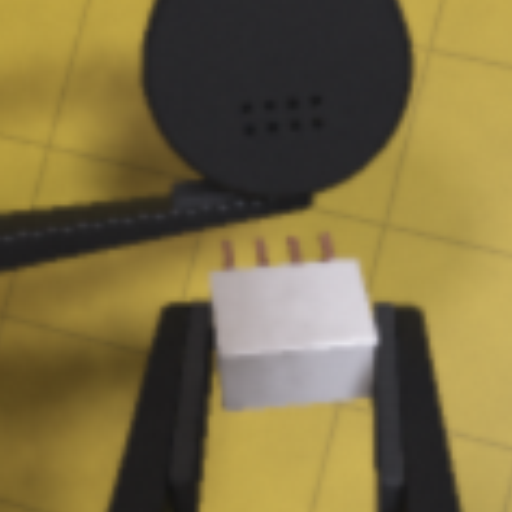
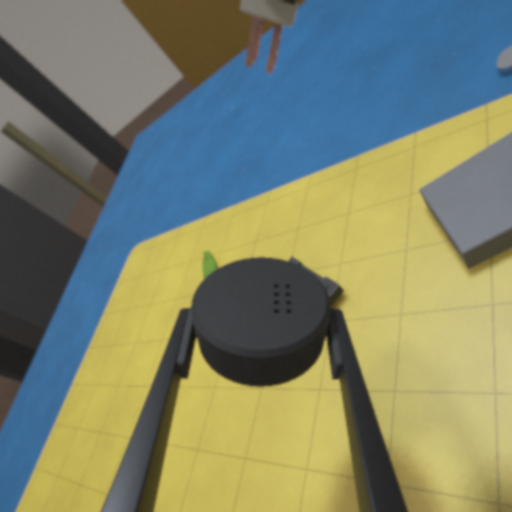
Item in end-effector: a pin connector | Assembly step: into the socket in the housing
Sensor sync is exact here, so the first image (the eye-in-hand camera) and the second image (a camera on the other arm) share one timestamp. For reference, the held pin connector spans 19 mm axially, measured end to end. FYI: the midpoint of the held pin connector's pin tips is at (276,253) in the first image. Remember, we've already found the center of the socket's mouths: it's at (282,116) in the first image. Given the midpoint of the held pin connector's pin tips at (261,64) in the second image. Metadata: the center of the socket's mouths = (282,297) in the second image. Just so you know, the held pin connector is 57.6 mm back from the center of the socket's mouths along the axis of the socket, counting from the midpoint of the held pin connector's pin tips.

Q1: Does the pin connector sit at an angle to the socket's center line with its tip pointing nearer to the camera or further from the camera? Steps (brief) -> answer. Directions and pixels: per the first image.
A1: Tip at (276,253)
10 mm back along its center line: (287,315)
If it were straight, that would be at (276,298)
The difference has a component of 18.7 px further from the camera
At about 8.74 px/mm, that's 18.7 / 8.74 = 2.1 mm
Its tail end leans asin(2.1 / 10) = 12° that way, so its tip points nearer to the camera
Answer: Nearer
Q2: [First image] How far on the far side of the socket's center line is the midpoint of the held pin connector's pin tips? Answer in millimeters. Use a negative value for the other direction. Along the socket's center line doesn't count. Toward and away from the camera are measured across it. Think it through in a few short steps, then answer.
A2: The first image: tip at (276,253), socket at (282,116)
The second image: tip at (261,64), socket at (282,297)
Let g be the gap along the axis, d the offset away from the first image's camera, and s the offset to the right in the first image
s ≈ -1.0 mm
In the first image it looks 14.4 mm out along the axis: 0.34 g + 0.94 d + 0.01 s = 14.4
In the second image it looks 40.6 mm out along the axis: 0.71 g - 0.03 d + 0.7 s = 40.6
Solving: g = 57.9 mm, d = -5.6 mm
Answer: -5.6
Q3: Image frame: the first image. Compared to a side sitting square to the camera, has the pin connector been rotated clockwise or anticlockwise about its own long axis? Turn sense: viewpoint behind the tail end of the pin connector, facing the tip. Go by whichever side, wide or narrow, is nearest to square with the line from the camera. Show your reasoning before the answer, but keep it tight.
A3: Across its tip, its midline runs from (222,258) to (329,249)
Square to the camera, that would run from (223,263) to (328,244)
So it's rolled about 7° clockwise
Answer: Clockwise
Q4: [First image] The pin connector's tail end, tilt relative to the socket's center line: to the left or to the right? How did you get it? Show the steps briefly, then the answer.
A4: Tip at (276,253)
10 mm back along its center line: (287,315)
If it were straight, that would be at (276,298)
The difference has a component of 11.1 px to the right
At about 9.89 px/mm, that's 11.1 / 9.89 = 1.1 mm
Its tail end leans asin(1.1 / 10) = 6° that way, so its tip points to the left
Answer: Right
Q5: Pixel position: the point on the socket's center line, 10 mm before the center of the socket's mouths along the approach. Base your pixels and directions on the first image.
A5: (282,140)
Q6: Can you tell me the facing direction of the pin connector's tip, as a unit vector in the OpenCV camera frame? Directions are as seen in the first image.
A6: [-0.15, -0.68, 0.72]
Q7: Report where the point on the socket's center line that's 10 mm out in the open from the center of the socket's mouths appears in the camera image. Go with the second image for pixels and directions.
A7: (283,271)
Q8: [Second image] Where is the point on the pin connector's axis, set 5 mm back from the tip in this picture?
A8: (267,28)
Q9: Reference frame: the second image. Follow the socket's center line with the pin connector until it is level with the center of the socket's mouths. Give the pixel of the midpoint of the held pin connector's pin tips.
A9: (263,299)
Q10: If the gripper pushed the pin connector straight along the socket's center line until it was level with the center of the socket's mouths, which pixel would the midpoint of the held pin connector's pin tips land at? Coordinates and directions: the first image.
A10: (275,81)
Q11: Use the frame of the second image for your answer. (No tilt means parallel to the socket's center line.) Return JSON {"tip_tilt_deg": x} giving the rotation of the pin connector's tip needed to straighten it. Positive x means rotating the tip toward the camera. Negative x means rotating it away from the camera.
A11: {"tip_tilt_deg": -6}
